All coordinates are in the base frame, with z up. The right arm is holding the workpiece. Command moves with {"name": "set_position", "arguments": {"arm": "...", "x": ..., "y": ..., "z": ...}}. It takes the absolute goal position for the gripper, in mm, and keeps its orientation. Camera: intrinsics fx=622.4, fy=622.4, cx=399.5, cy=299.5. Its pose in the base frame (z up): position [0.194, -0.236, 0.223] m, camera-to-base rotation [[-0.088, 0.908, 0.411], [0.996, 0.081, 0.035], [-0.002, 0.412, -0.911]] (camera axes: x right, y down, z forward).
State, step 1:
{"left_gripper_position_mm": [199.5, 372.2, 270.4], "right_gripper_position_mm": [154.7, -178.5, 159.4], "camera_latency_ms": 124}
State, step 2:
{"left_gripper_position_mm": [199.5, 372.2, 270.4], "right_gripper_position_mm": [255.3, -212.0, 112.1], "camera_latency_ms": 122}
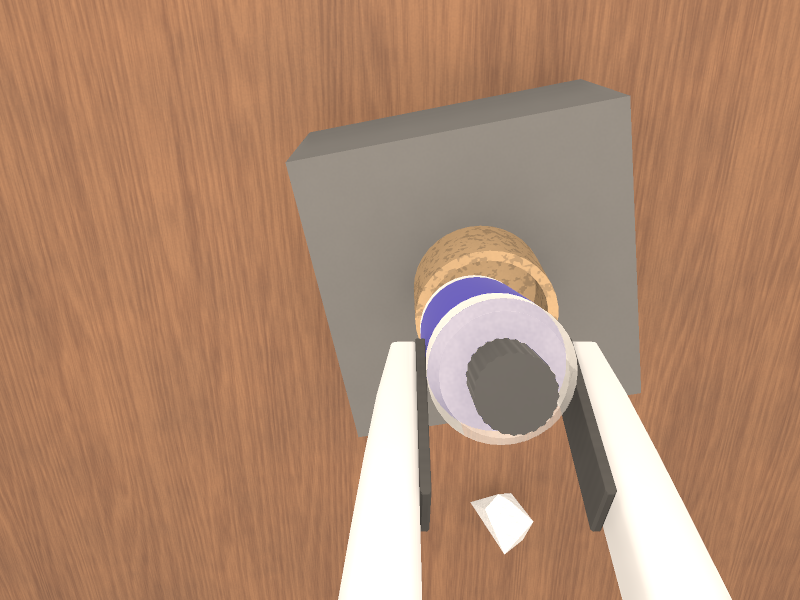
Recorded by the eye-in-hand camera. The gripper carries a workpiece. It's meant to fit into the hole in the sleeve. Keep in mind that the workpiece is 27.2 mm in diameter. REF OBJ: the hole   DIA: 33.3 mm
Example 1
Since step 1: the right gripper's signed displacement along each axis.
[100.6, -33.5, -47.3]
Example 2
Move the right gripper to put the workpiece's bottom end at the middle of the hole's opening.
{"name": "set_position", "arguments": {"arm": "right", "x": 257.0, "y": -207.0, "z": 102.3}}
